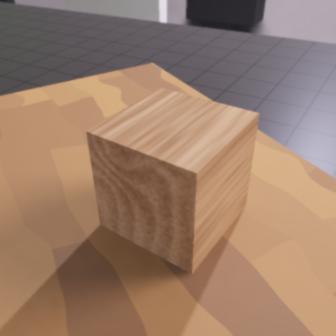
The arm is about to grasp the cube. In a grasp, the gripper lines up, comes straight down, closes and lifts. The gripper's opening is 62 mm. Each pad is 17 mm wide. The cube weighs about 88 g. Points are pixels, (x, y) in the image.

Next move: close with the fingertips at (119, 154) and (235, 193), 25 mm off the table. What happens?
It's held firmly, and lifts cleanly.
